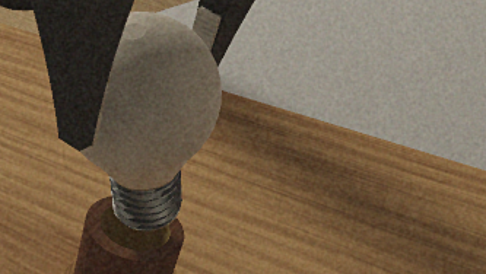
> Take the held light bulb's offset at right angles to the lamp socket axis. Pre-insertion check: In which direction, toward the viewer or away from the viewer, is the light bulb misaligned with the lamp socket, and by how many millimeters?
Away from the viewer, 3 mm
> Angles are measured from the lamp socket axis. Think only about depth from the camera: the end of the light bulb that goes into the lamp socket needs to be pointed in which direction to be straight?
Toward the camera
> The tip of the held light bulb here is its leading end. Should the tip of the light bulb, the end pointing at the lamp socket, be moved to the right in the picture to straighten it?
No
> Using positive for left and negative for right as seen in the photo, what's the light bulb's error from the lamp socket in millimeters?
-2 mm
